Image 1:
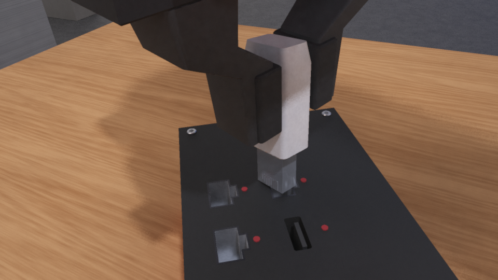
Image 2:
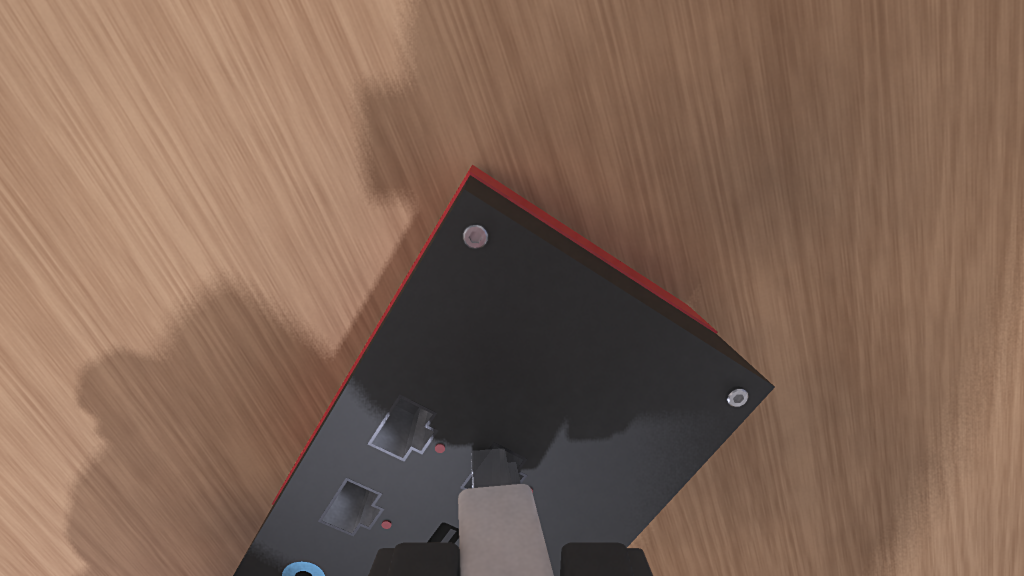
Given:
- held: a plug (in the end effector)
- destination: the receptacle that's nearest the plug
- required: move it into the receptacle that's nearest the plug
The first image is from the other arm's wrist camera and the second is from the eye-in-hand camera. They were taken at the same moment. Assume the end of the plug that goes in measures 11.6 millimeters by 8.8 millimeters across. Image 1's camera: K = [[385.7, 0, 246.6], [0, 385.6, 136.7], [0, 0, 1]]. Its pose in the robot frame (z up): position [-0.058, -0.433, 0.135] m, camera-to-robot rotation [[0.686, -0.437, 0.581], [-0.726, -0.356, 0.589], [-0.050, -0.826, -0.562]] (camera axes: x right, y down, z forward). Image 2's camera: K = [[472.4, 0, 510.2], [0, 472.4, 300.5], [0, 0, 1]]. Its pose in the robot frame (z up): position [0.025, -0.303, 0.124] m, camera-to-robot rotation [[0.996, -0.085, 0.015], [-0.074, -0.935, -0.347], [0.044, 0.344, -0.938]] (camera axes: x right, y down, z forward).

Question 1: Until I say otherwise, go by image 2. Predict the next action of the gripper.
Swing the plug's tail end 5° left and 4° farther from the camera, pivoting on its tip. Roll it 33° clockwise, as seen from its tail end. Move the plug 1 mm right and 1 mm farther from the camera. Then guide it straight in.
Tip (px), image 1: (276, 183)
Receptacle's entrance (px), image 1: (279, 184)
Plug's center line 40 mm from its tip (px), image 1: (276, 70)
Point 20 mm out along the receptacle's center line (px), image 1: (279, 136)
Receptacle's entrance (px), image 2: (493, 473)
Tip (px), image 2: (488, 474)
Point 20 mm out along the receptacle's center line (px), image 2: (494, 557)
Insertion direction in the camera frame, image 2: [-0.04, -0.34, 0.94]
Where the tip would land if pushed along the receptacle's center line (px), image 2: (488, 471)
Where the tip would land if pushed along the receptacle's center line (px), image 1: (276, 184)
